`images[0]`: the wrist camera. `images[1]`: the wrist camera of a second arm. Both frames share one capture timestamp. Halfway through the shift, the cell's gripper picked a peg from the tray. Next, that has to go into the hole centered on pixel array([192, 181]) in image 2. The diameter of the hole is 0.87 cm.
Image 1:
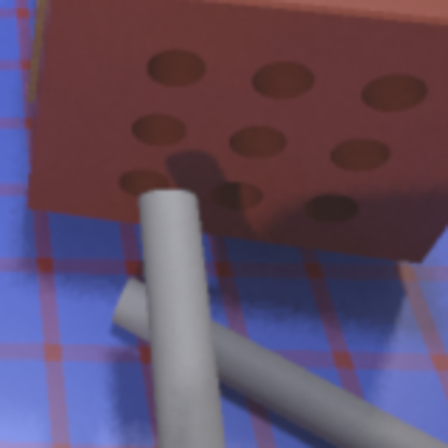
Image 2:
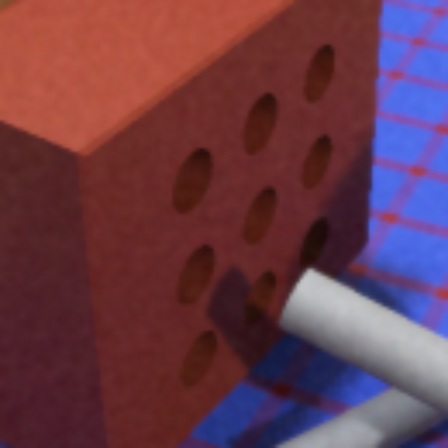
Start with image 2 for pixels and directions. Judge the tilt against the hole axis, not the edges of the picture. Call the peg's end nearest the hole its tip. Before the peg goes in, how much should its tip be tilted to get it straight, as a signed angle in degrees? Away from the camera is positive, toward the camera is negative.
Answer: +13°
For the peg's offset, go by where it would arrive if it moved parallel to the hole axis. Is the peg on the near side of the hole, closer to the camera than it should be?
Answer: No
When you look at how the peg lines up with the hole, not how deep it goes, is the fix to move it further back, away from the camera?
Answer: No
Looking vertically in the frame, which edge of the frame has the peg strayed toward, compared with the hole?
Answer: The bottom edge
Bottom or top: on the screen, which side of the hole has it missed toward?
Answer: bottom
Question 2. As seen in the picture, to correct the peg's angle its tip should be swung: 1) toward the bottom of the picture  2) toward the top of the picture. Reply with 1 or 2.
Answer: 1
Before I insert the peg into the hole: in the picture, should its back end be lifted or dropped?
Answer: Lifted
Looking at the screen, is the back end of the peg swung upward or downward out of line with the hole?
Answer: downward
